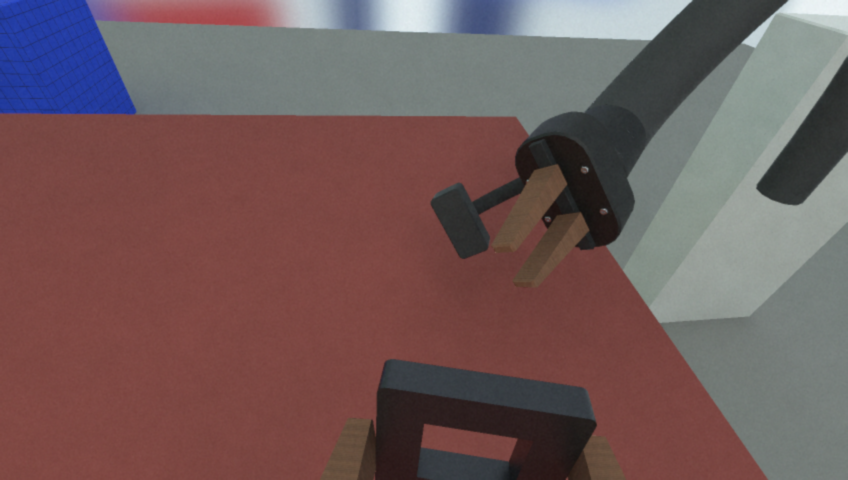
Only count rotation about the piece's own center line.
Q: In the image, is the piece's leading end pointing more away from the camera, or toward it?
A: away
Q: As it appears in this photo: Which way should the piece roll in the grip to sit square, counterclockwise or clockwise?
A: counterclockwise
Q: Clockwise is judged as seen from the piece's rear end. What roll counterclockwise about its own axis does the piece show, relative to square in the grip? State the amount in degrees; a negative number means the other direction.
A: -6
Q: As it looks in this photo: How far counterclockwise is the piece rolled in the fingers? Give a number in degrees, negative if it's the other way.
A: -6
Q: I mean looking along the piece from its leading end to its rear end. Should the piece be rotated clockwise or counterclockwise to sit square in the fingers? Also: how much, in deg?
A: 6 degrees clockwise
